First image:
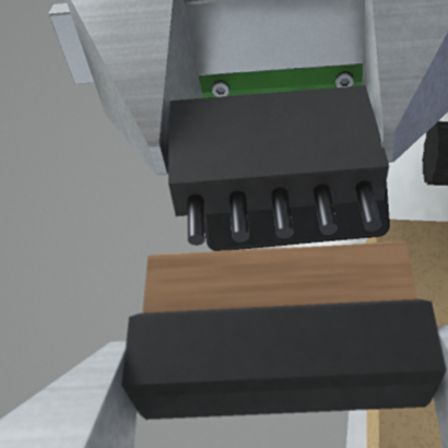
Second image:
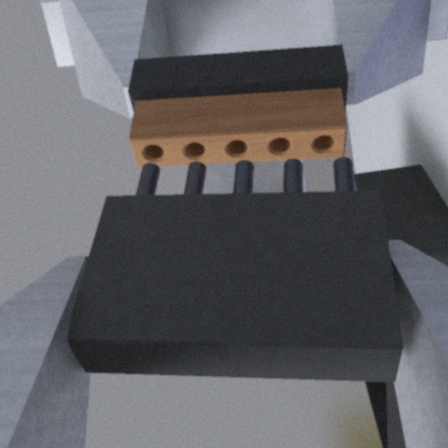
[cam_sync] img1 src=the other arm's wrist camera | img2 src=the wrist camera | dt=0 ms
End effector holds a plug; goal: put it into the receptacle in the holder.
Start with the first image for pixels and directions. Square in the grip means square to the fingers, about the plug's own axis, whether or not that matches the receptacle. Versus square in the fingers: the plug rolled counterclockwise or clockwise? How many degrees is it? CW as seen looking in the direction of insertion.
4.0° counterclockwise
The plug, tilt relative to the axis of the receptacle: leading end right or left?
Right
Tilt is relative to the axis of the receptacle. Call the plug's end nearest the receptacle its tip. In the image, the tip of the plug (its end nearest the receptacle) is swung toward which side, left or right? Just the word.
right
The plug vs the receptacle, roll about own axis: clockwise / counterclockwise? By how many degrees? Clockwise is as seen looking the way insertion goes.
1.2° counterclockwise
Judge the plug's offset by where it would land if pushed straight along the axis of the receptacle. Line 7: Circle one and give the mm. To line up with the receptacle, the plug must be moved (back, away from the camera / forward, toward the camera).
Forward, toward the camera, 6 mm
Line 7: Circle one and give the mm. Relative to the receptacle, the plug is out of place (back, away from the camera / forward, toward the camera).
Back, away from the camera, 6 mm
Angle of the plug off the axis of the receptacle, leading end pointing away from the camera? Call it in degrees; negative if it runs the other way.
-2.2
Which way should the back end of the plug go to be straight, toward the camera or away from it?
Toward the camera, by 2.2°.
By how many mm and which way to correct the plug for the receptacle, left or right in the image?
2 mm left
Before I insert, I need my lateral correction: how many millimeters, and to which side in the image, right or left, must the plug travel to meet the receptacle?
2 mm, left
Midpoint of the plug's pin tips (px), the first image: (284, 232)
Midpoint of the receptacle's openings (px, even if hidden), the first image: (276, 261)
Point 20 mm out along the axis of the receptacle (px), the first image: (271, 170)
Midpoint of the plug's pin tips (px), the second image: (244, 166)
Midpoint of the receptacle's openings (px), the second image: (237, 148)
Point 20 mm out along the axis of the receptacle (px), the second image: (236, 234)
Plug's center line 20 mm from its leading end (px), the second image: (237, 264)
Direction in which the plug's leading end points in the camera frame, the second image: [0.09, -0.73, 0.68]
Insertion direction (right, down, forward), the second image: [0.04, -0.75, 0.66]
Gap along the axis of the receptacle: 11 mm
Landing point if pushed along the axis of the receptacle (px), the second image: (244, 122)
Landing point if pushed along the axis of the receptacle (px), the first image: (288, 282)
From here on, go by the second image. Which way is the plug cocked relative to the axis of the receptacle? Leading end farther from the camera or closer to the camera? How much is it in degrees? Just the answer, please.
2.0° farther
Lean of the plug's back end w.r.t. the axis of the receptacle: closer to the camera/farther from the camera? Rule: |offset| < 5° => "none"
none
